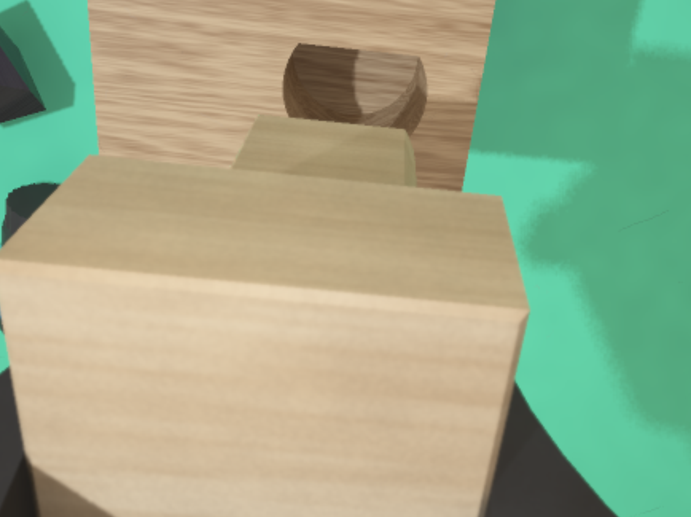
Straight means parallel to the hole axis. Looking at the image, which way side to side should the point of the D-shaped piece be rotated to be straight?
Left
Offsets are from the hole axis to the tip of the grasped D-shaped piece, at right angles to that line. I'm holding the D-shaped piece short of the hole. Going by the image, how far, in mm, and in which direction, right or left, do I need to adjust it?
5.6 mm, right
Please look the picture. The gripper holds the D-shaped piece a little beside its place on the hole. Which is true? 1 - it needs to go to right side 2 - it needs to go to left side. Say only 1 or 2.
1
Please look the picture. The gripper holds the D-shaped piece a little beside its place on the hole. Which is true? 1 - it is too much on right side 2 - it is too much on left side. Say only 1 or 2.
2
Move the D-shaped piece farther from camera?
No
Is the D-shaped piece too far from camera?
Yes
